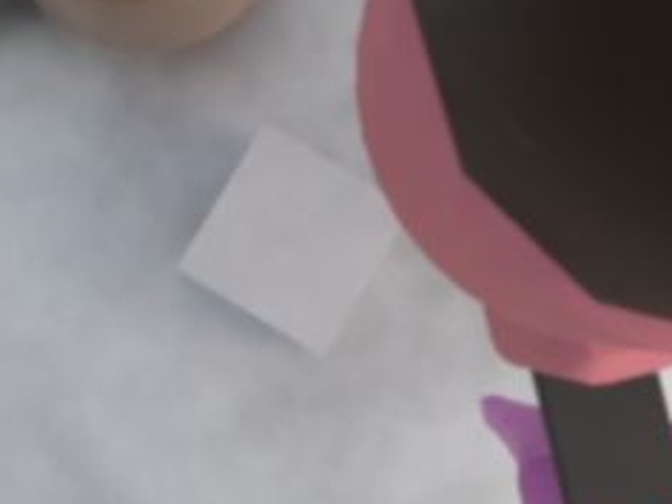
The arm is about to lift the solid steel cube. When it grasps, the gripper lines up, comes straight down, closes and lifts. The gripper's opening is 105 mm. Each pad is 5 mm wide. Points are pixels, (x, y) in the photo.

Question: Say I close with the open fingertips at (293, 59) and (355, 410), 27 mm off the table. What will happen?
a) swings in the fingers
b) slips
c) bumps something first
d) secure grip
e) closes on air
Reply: b
